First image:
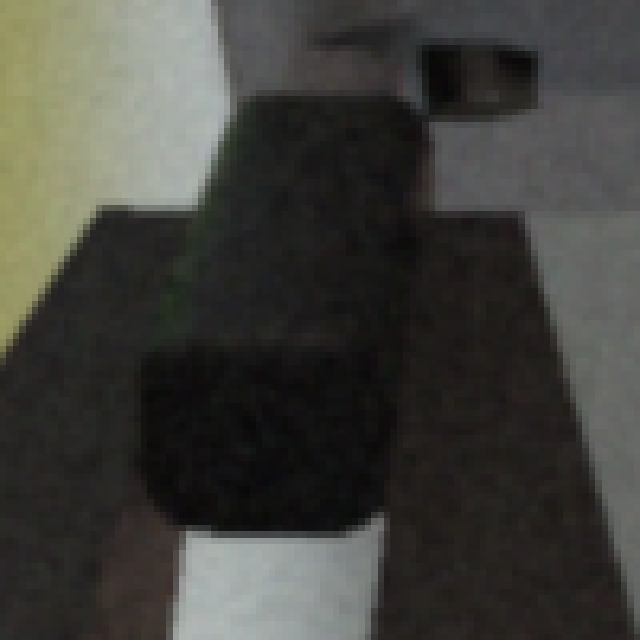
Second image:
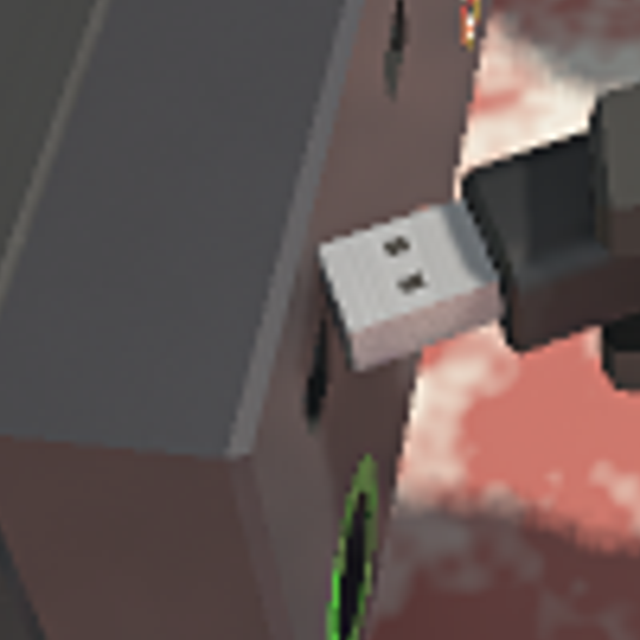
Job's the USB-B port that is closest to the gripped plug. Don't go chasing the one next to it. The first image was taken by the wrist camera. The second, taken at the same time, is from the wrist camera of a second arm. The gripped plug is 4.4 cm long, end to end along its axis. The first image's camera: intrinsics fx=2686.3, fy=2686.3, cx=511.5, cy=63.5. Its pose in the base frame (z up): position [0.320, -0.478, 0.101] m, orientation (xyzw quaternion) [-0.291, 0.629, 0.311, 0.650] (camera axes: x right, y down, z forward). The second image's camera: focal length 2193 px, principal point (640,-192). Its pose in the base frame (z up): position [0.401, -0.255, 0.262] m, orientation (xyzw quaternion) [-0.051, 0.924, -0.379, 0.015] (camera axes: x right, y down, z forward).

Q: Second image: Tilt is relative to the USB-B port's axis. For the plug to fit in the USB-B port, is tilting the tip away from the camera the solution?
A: Yes

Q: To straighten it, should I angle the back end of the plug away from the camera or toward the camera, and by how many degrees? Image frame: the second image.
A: Toward the camera, 15 degrees

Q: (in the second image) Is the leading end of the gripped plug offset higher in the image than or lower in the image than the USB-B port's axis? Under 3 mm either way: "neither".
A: Higher

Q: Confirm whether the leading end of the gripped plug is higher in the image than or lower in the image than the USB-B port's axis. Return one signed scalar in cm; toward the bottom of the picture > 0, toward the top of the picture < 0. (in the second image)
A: -0.46

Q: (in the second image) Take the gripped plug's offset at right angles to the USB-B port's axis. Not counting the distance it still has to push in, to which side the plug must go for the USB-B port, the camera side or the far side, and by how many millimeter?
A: To the far side, 7.2 mm.

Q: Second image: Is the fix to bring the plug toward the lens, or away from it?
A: Away from the lens, 7.2 mm.

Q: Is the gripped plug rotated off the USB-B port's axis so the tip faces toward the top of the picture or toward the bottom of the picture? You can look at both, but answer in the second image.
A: Down
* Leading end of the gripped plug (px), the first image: (349,102)
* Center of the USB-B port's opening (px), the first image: (479,81)
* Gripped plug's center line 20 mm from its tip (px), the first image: (316,233)
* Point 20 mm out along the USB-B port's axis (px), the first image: (472,332)
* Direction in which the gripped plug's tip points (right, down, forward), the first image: [0.04, -0.37, 0.93]
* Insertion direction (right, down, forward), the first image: [0.01, -0.77, 0.64]
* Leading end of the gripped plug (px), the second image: (335,317)
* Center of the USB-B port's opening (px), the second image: (318,378)
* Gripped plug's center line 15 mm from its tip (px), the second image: (523,251)
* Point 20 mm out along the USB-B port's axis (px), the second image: (574,404)
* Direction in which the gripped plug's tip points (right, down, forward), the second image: [-0.92, 0.27, -0.27]
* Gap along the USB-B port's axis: 0.20 cm
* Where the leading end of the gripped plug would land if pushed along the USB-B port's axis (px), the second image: (309,314)
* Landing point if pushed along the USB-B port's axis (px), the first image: (351,79)
